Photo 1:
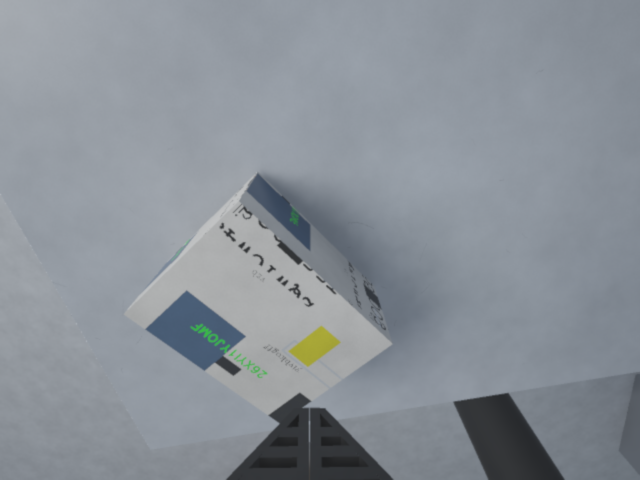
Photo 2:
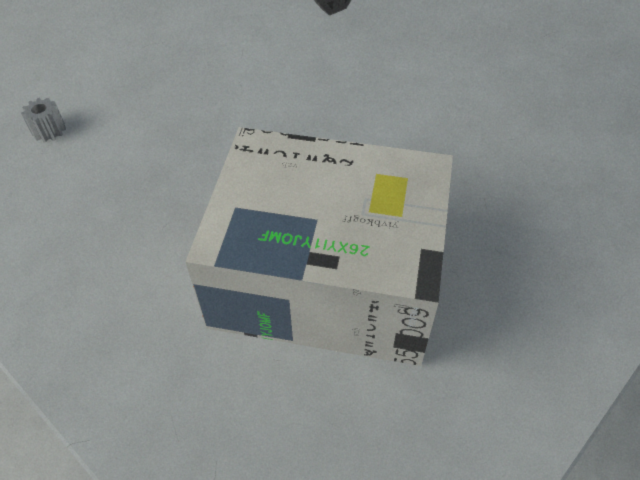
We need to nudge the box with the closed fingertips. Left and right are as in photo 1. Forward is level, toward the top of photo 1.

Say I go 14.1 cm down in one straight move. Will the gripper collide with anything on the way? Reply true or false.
true
